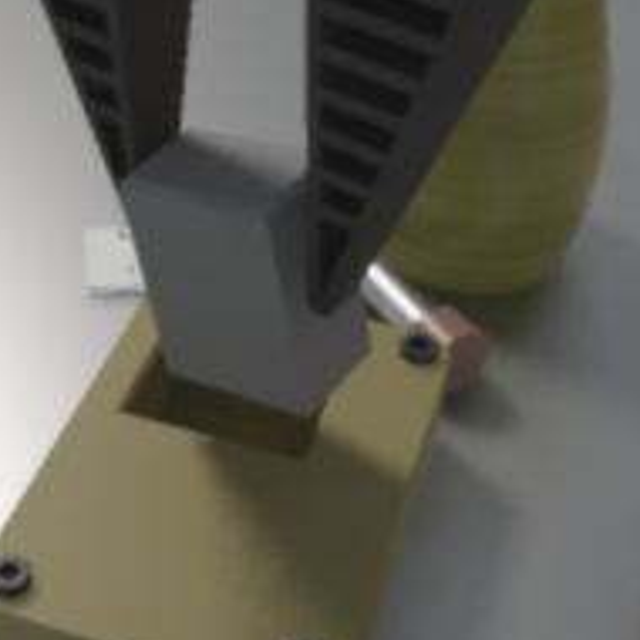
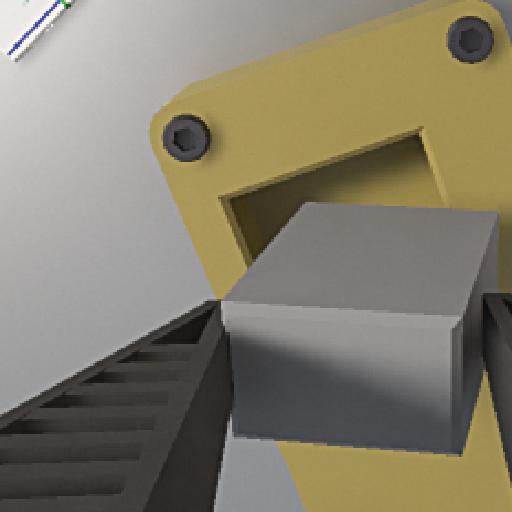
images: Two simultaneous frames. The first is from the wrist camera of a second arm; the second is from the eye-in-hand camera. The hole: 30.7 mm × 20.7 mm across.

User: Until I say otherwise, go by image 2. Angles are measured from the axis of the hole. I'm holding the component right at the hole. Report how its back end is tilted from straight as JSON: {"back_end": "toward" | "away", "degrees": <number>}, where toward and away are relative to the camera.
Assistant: {"back_end": "away", "degrees": 5}
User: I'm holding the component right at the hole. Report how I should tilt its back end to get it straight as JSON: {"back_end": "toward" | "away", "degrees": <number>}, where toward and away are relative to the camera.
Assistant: {"back_end": "toward", "degrees": 5}
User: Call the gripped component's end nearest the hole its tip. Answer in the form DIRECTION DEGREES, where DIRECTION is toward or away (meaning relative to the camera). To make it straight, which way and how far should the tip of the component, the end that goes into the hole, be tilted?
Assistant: away 5
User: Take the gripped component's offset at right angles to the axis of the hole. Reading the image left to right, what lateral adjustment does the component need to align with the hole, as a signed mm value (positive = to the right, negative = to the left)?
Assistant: -8 mm
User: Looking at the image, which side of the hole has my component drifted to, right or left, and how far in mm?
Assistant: Right, 8 mm
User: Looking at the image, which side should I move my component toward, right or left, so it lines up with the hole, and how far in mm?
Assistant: Left, 8 mm
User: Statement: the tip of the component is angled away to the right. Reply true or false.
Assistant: true
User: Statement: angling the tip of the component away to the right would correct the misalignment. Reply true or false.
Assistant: false
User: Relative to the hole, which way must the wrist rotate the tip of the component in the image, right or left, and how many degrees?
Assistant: Left, 13 degrees
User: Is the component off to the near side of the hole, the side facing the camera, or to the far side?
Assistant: far
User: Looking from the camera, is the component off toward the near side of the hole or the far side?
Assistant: Far side
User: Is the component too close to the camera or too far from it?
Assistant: Too far
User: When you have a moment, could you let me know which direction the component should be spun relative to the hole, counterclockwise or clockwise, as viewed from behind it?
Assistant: Counterclockwise
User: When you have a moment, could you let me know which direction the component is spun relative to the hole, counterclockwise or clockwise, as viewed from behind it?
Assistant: Clockwise
